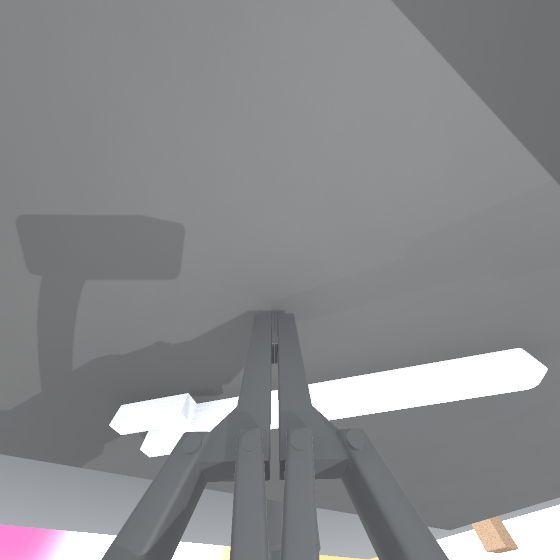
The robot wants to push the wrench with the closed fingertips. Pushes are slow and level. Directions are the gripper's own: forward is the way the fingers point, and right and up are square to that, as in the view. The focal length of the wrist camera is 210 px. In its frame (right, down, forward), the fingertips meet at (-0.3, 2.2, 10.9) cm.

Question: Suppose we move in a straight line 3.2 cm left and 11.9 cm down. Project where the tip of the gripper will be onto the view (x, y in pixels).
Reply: (234, 438)

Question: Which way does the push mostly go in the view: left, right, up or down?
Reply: down

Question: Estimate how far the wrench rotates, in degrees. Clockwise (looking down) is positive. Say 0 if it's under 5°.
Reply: -18

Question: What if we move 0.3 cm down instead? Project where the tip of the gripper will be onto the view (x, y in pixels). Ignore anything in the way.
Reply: (274, 328)

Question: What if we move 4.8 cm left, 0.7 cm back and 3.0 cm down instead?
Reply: (186, 374)
